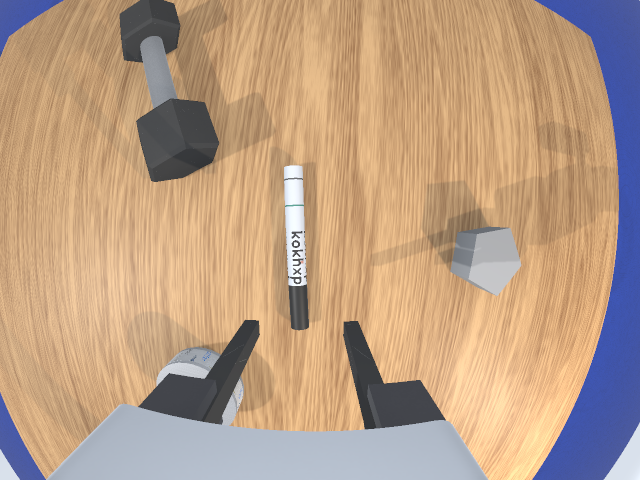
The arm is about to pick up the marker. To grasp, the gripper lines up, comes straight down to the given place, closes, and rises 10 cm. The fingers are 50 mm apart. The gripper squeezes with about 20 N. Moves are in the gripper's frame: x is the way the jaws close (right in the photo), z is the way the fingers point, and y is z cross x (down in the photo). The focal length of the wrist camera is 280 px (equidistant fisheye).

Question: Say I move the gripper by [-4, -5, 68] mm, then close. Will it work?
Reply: No

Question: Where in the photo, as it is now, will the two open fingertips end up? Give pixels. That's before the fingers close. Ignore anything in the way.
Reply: [270, 290] and [331, 291]

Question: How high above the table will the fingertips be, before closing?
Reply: 21 mm

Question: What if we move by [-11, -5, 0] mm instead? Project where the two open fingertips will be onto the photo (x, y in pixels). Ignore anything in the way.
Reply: [241, 319] and [325, 321]

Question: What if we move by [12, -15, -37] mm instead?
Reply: [269, 328] and [378, 328]
